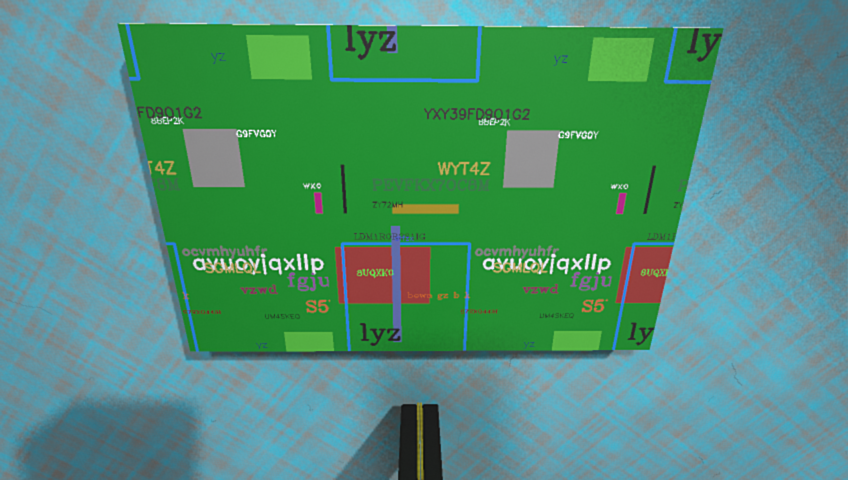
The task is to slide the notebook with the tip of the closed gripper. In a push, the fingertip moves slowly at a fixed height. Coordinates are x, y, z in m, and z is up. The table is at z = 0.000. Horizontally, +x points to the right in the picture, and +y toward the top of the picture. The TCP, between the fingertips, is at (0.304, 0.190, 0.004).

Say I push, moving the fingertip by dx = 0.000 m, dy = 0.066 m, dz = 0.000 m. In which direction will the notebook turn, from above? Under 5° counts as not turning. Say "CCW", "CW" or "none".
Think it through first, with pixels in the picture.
The push goes from (419, 417) to (418, 222).
In the picture, it goes mostly up.
The center of mass is at (422, 203).
The push's line passes through the center of mass.
Pushing up, through the center of mass, slides it with almost no turn.
Answer: none
